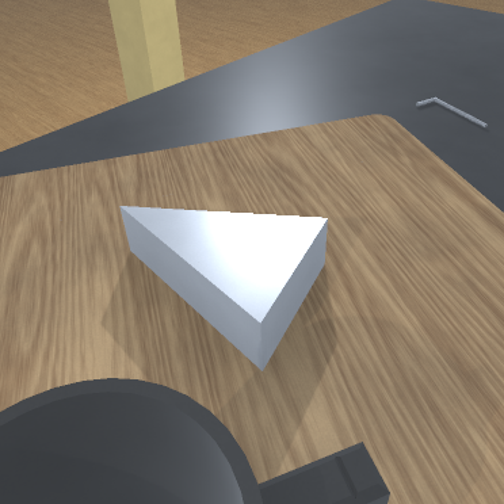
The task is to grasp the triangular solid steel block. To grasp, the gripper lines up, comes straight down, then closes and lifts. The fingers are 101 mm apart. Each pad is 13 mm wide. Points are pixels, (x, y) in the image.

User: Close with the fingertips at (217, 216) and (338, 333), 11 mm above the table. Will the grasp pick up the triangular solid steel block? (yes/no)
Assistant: no
